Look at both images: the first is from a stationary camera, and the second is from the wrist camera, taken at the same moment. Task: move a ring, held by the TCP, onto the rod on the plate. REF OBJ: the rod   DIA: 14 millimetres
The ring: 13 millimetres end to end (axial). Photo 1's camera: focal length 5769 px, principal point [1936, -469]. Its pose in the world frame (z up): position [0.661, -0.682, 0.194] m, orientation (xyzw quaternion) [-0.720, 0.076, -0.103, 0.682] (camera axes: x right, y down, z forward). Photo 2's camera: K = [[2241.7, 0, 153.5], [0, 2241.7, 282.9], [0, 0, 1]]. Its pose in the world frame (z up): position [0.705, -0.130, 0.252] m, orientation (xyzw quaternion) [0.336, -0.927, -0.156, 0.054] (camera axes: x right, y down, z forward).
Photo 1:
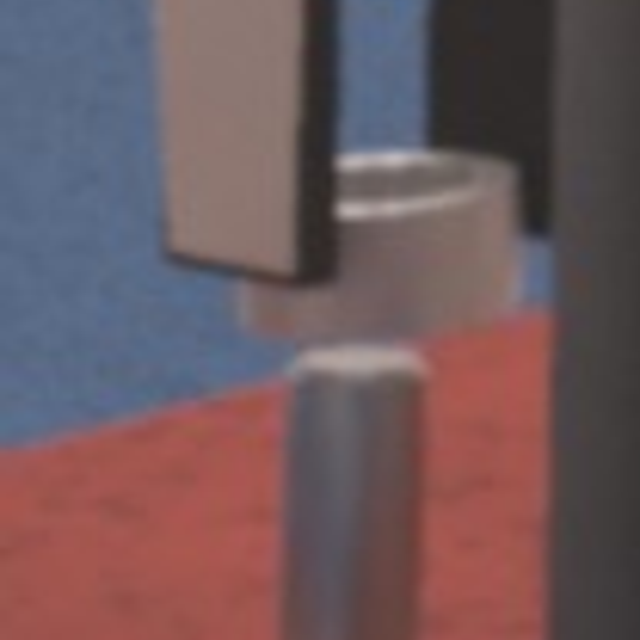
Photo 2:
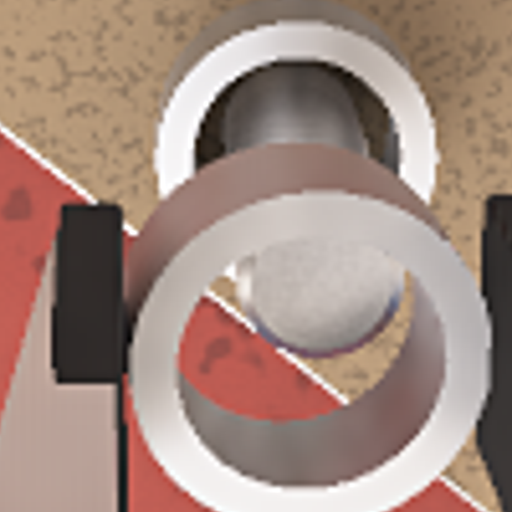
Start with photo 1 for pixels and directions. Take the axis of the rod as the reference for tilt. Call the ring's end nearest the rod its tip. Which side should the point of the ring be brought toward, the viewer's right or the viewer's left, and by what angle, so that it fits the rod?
The viewer's left, 4.9°
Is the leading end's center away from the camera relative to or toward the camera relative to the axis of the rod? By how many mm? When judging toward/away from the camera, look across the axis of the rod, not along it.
2.0 mm away
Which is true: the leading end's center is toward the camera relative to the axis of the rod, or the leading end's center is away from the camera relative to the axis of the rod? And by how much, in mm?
2.0 mm away
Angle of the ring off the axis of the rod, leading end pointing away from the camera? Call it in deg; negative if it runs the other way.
2.4
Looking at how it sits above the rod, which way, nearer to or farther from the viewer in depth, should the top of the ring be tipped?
Away from the viewer
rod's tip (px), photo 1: [358, 359]
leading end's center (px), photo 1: [383, 310]
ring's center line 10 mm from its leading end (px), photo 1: [377, 212]
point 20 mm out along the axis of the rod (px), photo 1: [364, 160]
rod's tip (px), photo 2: [321, 284]
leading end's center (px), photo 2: [287, 304]
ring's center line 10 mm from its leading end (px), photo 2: [306, 351]
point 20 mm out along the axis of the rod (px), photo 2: [339, 373]
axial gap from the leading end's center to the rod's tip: 4.5 mm
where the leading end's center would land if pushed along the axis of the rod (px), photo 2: [284, 286]
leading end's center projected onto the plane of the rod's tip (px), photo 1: [381, 355]
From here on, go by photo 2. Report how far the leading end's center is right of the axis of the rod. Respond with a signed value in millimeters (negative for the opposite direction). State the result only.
-3.0
